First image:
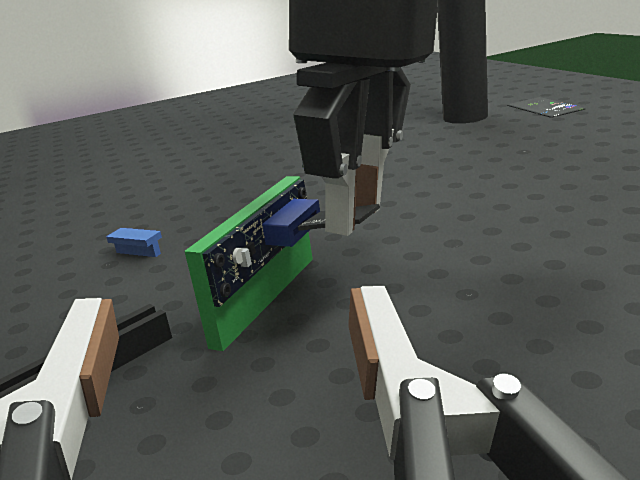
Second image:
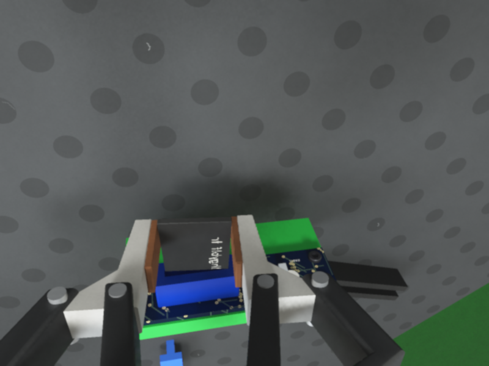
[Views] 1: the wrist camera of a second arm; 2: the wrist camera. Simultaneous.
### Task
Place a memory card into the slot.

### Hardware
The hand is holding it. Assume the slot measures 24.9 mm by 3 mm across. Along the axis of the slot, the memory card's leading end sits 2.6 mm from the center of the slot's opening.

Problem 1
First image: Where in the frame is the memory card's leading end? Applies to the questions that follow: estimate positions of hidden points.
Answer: (309, 220)
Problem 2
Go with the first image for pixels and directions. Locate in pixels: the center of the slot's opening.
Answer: (305, 222)
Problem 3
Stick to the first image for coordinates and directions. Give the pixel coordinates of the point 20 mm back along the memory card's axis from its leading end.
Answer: (346, 216)
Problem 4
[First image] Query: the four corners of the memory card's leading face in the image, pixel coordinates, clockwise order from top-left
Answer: (297, 226), (320, 211), (321, 215), (298, 230)
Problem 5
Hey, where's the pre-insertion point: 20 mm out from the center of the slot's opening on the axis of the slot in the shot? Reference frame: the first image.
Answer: (343, 224)
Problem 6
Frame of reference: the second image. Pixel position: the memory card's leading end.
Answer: (197, 267)
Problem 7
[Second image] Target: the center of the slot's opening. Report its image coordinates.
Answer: (196, 269)
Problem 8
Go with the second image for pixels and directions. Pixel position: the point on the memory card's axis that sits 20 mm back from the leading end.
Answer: (195, 239)
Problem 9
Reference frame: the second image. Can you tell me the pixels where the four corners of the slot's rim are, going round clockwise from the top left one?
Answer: (164, 270), (227, 262), (228, 268), (164, 276)
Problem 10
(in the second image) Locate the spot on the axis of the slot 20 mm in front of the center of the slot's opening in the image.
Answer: (194, 234)
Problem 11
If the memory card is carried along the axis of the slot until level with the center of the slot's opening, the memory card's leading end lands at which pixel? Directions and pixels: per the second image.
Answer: (197, 271)
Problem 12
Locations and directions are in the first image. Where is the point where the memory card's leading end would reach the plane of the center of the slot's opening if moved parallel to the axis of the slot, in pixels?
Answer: (305, 220)
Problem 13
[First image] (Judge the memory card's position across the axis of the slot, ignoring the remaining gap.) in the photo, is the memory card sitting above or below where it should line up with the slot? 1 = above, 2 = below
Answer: 1
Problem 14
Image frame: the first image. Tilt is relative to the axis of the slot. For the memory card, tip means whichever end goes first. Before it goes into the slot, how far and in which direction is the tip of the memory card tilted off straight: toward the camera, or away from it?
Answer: 4.0° away from the camera
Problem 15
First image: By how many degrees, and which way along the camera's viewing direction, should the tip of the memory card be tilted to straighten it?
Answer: 4.0° toward the camera
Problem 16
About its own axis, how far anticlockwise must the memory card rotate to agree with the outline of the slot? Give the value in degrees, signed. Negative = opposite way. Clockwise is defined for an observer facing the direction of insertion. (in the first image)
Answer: 5.6
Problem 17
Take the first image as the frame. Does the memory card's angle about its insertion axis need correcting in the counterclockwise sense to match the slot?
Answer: Yes.
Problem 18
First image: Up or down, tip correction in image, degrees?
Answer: Up 9.0°
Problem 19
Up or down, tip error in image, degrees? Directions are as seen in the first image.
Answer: Down 9.0°
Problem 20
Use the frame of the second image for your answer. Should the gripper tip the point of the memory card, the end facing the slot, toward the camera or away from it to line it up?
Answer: Toward the camera
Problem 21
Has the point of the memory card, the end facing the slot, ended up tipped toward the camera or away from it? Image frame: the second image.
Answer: Away from it
